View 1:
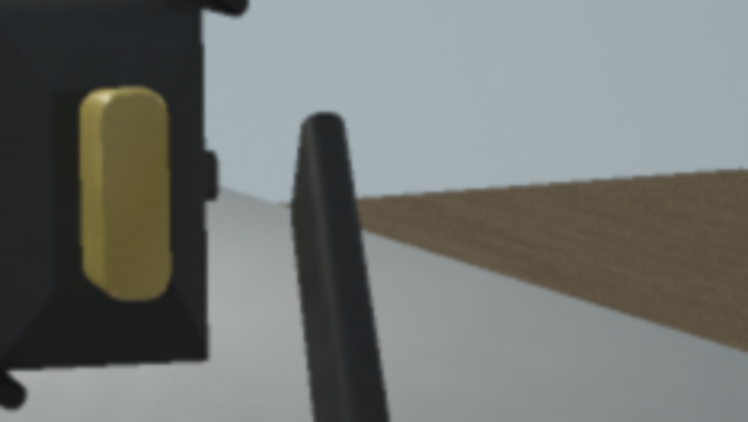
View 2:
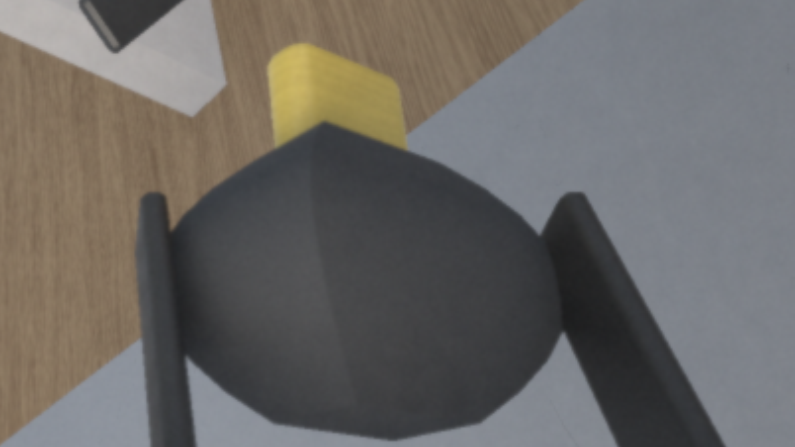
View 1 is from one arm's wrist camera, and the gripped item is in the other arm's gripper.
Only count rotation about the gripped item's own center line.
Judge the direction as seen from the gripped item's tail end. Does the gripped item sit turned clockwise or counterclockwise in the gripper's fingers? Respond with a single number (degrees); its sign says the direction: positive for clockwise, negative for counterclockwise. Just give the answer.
31.3
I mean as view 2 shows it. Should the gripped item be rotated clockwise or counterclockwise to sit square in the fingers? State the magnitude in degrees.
Counterclockwise, 31.3°
